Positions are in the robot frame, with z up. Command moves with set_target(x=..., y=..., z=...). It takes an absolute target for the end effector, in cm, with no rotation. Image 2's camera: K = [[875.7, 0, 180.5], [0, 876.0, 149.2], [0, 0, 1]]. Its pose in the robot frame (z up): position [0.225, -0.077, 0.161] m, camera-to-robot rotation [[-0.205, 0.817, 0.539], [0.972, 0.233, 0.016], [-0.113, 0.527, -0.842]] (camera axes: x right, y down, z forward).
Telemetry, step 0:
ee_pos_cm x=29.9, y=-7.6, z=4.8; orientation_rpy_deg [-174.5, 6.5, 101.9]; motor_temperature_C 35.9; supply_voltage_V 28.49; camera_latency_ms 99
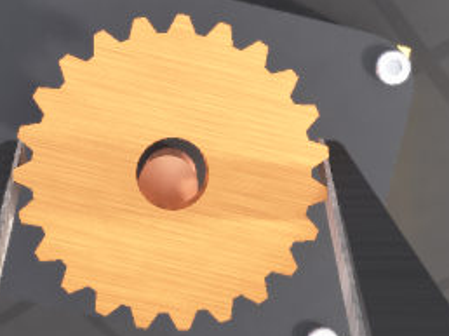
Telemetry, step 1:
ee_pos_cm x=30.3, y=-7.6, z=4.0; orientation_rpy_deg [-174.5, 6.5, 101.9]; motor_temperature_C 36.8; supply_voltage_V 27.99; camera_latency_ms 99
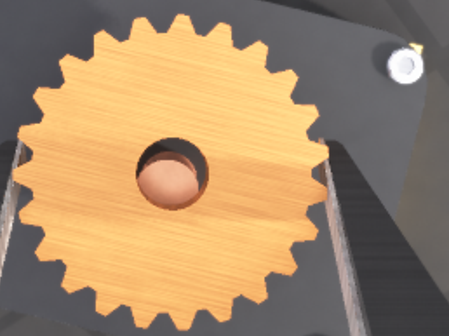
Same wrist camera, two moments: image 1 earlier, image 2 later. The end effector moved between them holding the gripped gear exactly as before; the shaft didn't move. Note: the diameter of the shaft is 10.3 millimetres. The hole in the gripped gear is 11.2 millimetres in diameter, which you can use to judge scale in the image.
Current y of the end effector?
-7.6

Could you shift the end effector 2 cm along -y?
set_target(x=30.3, y=-9.6, z=4.0)

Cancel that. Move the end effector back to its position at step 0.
set_target(x=29.9, y=-7.6, z=4.8)

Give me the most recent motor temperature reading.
36.8 C
